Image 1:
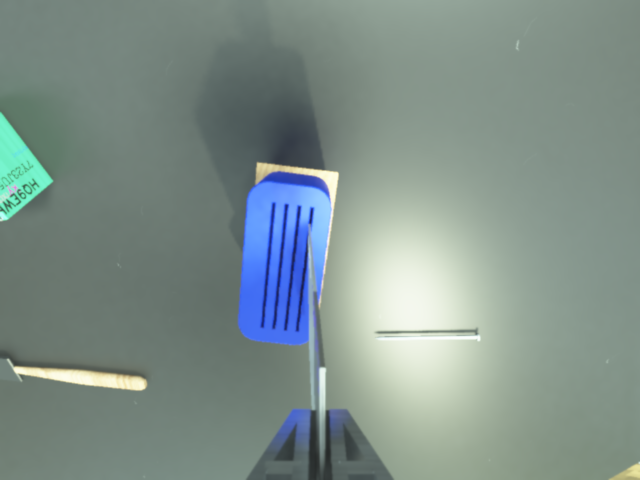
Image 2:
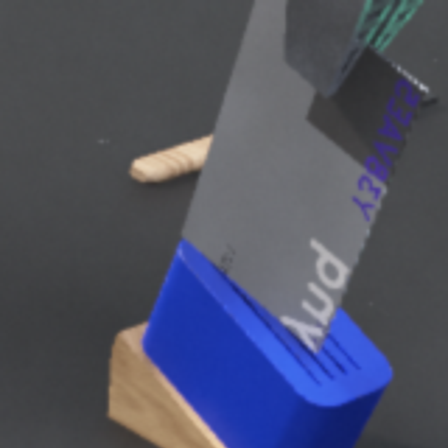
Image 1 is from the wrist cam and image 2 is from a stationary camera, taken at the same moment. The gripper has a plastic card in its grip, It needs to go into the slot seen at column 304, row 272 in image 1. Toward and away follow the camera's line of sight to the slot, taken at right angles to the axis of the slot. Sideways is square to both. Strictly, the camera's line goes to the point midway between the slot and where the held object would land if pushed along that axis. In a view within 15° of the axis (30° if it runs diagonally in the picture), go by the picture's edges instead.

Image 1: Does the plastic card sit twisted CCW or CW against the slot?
It sits twisted 7° CCW.
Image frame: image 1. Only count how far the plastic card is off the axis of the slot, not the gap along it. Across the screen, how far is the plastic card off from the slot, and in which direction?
2.7 mm to the right
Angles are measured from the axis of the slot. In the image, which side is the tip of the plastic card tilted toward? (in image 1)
Left
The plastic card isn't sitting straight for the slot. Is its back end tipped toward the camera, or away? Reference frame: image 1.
Away
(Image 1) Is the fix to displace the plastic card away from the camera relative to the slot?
No
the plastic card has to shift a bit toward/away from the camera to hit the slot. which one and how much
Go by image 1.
toward, 4.7 mm
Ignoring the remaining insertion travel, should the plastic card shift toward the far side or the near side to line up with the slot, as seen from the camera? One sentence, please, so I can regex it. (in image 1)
It should shift toward the near side.
